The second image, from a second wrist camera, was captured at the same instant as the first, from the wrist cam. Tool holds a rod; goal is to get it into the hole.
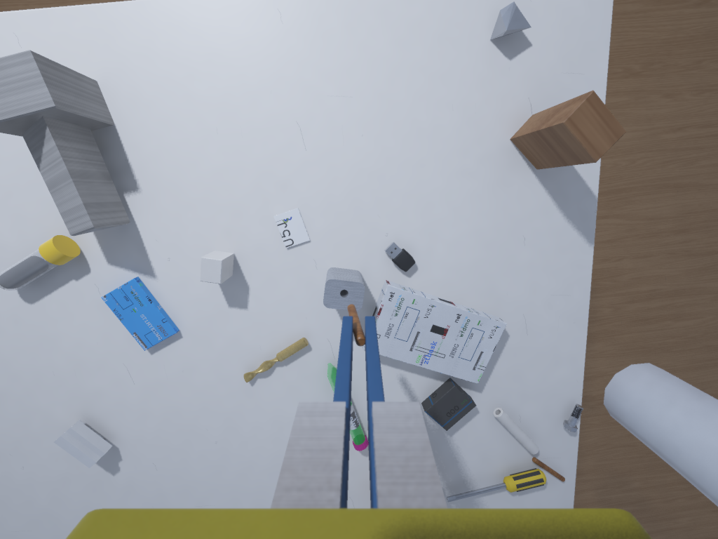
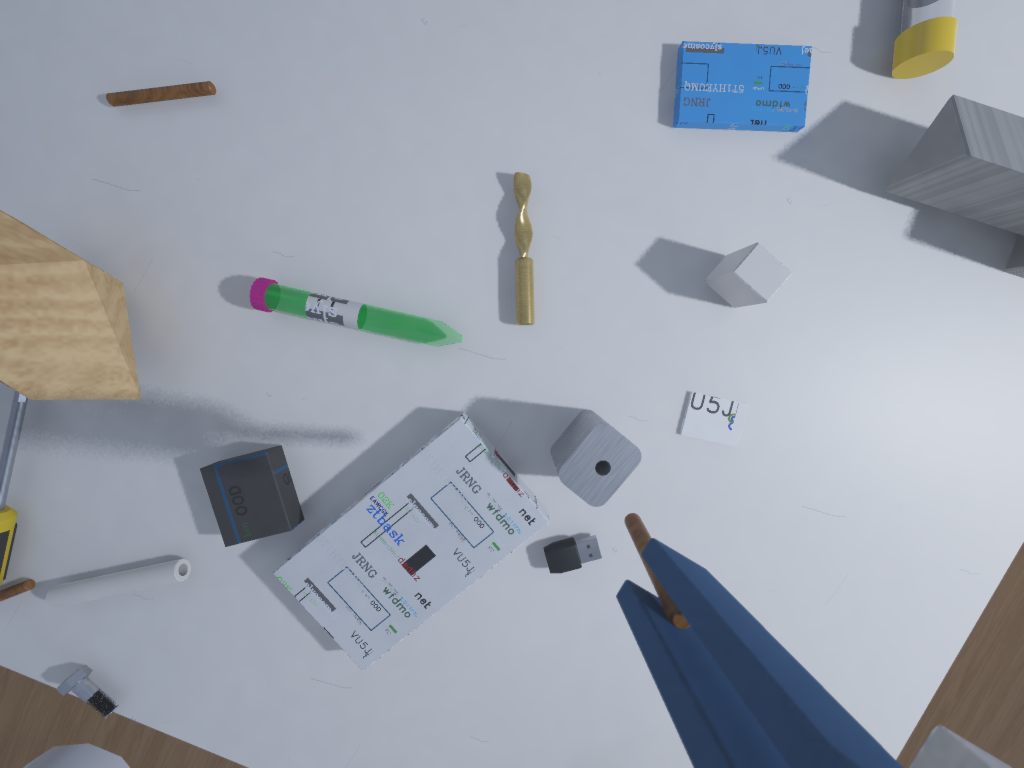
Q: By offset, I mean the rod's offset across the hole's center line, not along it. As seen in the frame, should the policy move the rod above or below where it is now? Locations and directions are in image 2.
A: Above

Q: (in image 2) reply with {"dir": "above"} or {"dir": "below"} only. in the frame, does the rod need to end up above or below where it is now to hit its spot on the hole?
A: {"dir": "above"}

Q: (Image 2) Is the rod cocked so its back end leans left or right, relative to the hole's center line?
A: left

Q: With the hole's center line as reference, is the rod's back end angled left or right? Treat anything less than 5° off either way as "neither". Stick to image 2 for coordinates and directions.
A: neither

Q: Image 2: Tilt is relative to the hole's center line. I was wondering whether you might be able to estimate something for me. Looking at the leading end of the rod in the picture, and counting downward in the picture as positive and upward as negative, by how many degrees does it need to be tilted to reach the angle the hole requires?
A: +3°

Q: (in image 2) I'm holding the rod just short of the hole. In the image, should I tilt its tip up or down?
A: Down

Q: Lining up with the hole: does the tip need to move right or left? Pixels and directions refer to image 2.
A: left

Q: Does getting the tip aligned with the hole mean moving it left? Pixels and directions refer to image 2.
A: yes

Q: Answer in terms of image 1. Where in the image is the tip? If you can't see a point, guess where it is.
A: (351, 307)

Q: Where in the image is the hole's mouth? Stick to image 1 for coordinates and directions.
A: (344, 293)

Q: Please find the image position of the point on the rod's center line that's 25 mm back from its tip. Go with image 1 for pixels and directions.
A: (355, 321)

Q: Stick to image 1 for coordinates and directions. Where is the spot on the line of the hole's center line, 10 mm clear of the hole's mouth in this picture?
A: (344, 297)

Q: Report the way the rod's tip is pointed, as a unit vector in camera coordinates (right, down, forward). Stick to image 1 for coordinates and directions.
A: [-0.13, -0.24, 0.96]

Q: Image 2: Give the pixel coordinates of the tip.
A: (632, 519)

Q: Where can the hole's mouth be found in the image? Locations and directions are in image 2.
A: (603, 468)

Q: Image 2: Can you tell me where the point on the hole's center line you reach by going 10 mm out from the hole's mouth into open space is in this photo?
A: (607, 474)

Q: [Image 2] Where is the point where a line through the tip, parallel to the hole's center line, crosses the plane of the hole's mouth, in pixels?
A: (605, 480)

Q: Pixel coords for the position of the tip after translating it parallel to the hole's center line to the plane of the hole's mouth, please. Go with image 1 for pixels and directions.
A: (349, 289)
